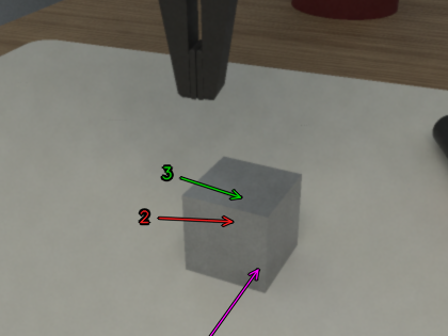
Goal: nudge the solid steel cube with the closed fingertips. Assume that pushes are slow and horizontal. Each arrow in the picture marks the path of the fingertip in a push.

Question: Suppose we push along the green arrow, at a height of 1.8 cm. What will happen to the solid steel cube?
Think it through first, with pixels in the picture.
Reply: The push goes from [181, 178] to [240, 197].
In the picture, it goes mostly right.
The center of mass is at [243, 222]. Projected to the push's height, it's at [243, 213].
The push's line passes above the center of mass.
Pushing right, above the center of mass, turns it clockwise.
Answer: It slides, and turns clockwise by about 25° (seen from above).
